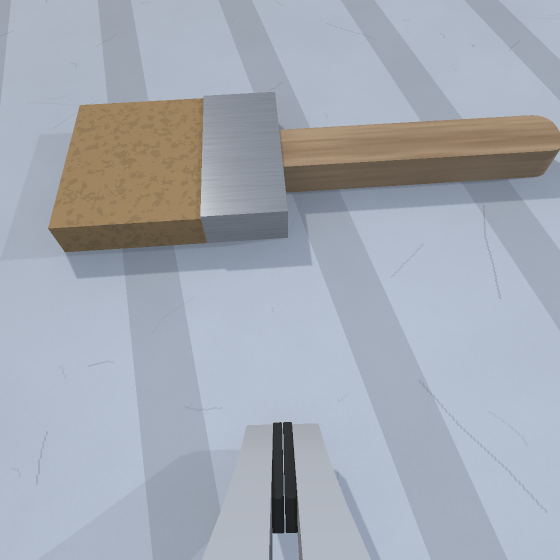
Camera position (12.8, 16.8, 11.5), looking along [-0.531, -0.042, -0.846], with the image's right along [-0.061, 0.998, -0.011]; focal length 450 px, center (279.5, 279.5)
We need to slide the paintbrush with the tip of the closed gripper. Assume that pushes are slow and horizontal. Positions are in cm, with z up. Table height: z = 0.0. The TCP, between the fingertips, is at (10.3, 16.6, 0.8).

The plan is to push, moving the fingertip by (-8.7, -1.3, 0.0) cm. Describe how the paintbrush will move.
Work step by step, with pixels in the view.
The push goes from (282, 436) to (260, 167).
In the view, it goes mostly up.
The center of mass is at (261, 161).
The push's line passes through the center of mass.
Pushing up, through the center of mass, slides it with almost no turn.
Answer: It slides along with almost no turn.

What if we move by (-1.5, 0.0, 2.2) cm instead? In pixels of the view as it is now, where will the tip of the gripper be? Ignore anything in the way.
(286, 339)
